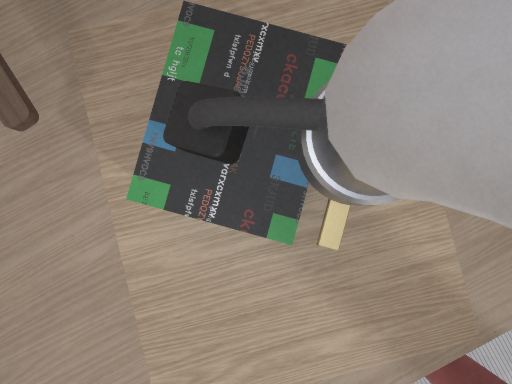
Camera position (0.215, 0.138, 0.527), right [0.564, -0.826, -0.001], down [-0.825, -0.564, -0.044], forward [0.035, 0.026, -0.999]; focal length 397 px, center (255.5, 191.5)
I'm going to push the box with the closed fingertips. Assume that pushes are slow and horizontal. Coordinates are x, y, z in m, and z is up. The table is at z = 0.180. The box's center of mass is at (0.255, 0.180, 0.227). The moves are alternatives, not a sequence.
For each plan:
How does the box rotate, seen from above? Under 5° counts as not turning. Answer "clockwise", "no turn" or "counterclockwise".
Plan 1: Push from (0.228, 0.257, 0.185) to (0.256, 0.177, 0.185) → no turn
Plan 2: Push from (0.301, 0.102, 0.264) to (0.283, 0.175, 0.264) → counterclockwise
